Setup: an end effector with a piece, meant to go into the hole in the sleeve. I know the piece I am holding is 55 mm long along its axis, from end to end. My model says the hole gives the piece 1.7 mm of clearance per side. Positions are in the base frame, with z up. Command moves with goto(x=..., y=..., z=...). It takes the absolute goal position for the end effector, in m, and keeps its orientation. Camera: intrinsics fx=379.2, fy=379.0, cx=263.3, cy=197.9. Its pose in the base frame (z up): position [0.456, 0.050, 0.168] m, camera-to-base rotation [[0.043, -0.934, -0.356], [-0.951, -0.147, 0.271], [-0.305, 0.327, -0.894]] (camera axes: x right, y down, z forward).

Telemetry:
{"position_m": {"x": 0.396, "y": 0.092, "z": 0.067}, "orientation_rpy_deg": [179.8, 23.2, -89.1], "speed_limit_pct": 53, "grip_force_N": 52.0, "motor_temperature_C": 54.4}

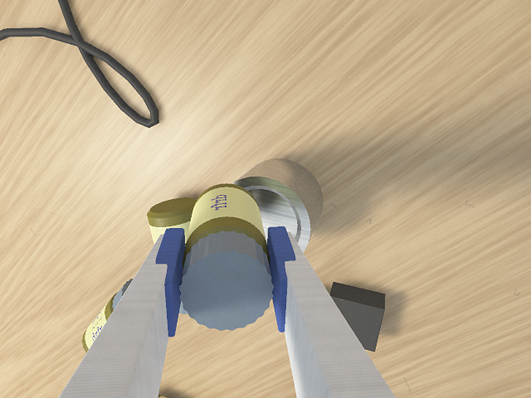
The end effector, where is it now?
{"x": 0.396, "y": 0.092, "z": 0.067}
